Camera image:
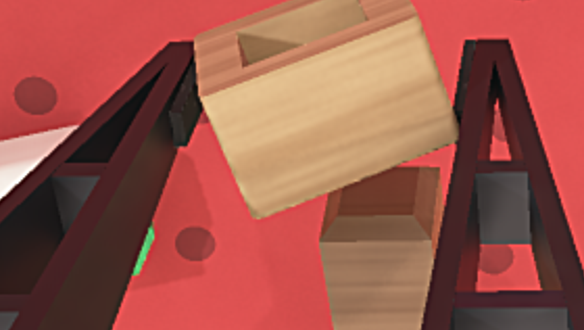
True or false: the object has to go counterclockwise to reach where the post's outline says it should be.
False.

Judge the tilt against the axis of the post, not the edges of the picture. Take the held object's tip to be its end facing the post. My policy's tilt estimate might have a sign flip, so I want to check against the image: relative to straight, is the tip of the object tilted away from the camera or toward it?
The tip is tilted toward the camera.

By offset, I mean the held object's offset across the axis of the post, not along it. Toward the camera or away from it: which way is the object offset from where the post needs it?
Toward

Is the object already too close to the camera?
Yes

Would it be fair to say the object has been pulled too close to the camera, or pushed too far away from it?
pulled

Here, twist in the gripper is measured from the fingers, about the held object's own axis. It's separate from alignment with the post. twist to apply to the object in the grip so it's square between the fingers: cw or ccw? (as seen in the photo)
cw

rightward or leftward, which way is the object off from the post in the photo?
leftward

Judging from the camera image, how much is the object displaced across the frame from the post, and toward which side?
2.6 mm toward the left

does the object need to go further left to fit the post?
no

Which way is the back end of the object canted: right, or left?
It's canted left.

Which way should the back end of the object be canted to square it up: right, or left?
It should be canted right.

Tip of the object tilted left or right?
Right
